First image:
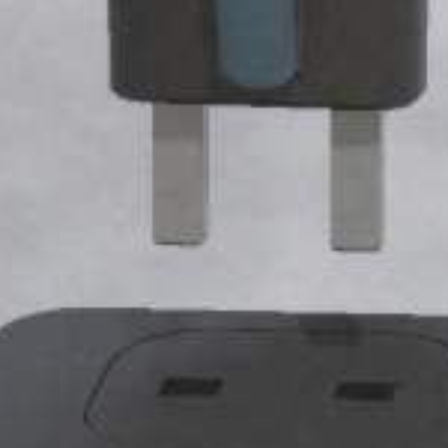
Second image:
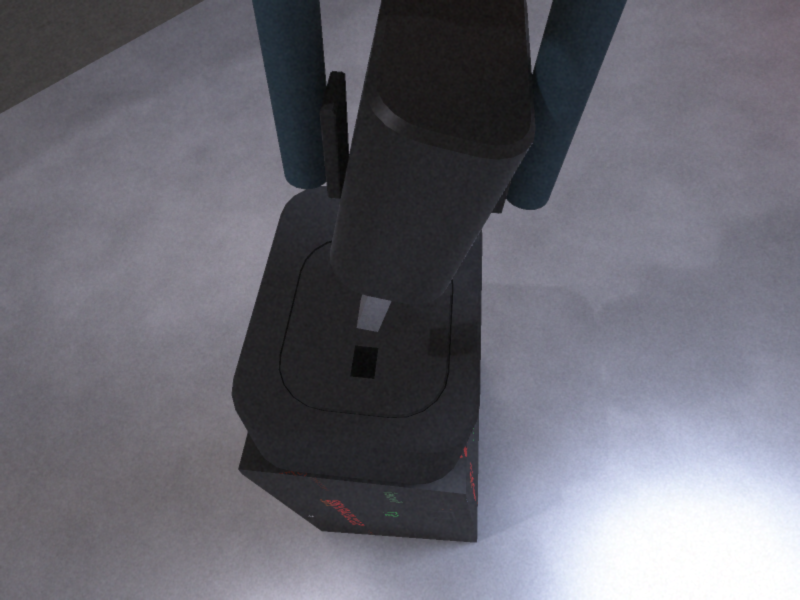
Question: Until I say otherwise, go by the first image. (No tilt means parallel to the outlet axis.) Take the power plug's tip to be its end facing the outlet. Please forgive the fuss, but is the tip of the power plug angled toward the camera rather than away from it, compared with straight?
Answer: Yes
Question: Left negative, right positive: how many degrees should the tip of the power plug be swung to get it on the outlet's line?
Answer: 3°
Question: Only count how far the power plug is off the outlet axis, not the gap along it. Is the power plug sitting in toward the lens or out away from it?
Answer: out
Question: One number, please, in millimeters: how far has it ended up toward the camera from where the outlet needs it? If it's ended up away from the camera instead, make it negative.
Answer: -1 mm
